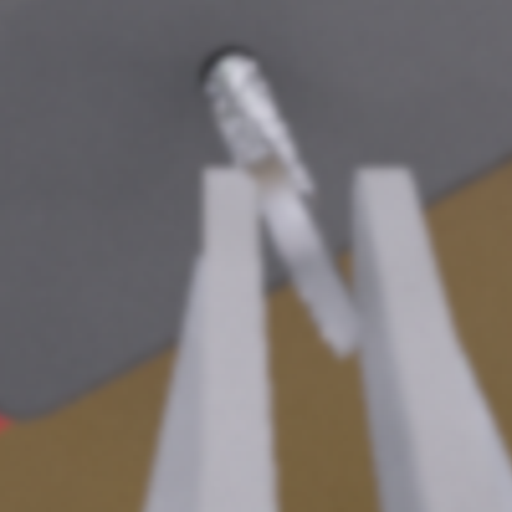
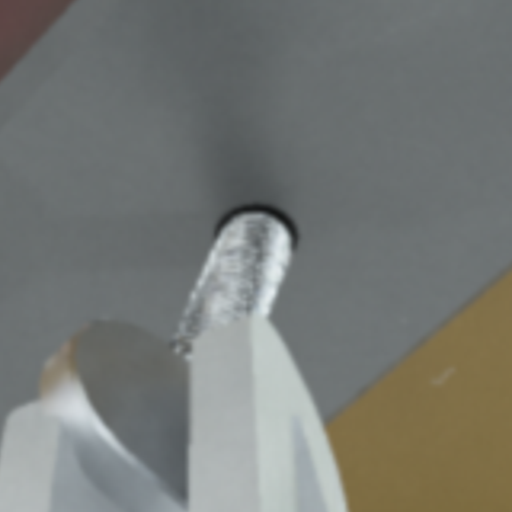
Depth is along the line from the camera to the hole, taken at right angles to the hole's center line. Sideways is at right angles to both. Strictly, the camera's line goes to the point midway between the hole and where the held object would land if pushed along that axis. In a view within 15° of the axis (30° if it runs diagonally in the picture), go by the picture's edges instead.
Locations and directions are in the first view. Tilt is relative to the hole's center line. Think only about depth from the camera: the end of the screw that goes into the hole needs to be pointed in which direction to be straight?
Away from the camera

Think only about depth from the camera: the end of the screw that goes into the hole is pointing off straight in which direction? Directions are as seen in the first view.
Toward the camera
